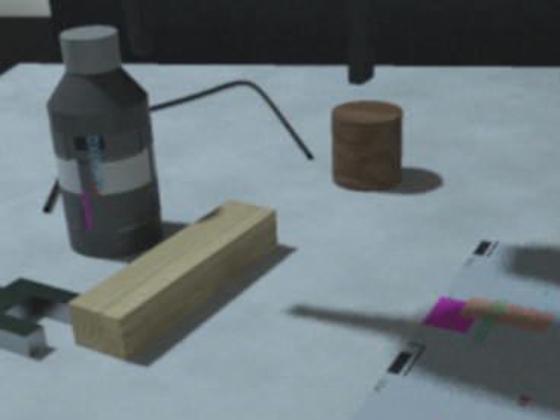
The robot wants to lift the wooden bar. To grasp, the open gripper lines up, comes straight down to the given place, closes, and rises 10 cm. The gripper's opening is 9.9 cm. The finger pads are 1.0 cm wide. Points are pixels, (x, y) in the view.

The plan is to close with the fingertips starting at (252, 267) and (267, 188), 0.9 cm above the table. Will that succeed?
No
